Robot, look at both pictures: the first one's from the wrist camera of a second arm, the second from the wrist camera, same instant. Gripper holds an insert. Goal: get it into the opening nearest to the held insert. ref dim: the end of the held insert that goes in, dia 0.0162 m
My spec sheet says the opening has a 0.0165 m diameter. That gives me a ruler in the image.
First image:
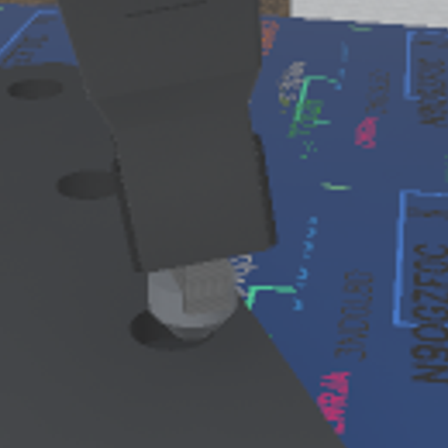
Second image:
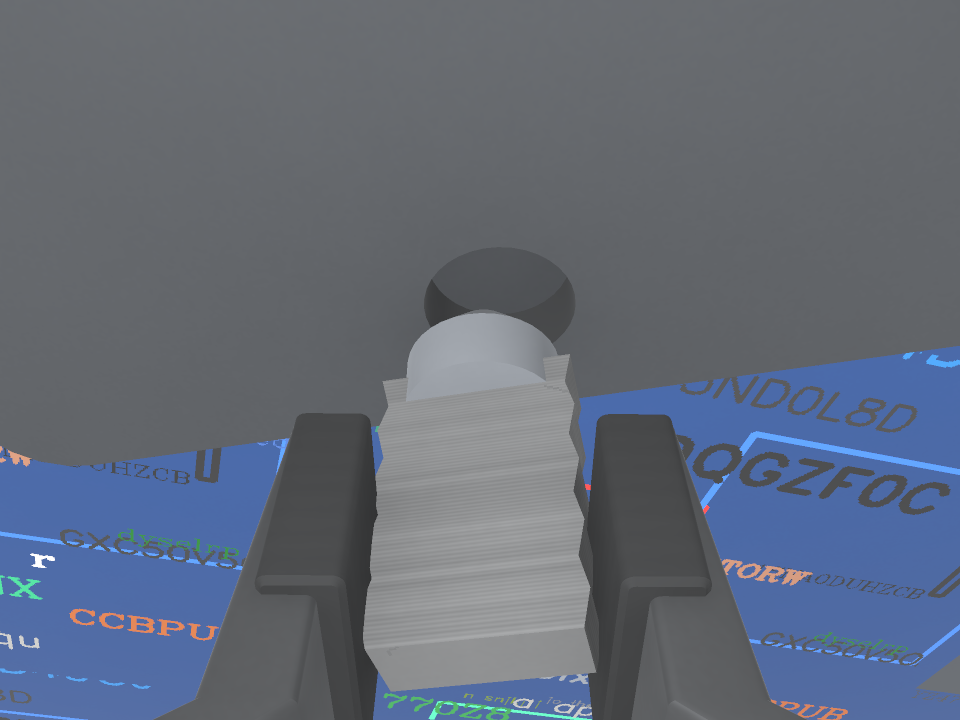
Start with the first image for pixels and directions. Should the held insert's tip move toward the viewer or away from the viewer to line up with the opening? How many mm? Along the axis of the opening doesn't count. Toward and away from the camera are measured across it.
1.4 mm away
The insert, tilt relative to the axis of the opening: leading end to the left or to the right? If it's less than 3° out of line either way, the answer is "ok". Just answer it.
ok
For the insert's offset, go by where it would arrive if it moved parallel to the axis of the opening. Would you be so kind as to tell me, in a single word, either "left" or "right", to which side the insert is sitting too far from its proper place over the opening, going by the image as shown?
right
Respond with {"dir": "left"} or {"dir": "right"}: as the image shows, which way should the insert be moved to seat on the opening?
{"dir": "left"}
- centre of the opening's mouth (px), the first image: (172, 327)
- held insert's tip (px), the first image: (192, 330)
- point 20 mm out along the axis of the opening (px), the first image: (171, 233)
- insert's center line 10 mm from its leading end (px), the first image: (192, 284)
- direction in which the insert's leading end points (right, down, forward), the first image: [-0.01, 0.87, 0.50]
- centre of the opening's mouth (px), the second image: (499, 306)
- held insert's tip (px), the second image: (483, 331)
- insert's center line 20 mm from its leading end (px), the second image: (483, 475)
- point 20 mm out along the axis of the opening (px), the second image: (501, 450)
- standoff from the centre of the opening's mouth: 0.2 mm
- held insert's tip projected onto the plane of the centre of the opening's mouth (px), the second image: (483, 331)
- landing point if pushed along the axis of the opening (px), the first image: (192, 331)
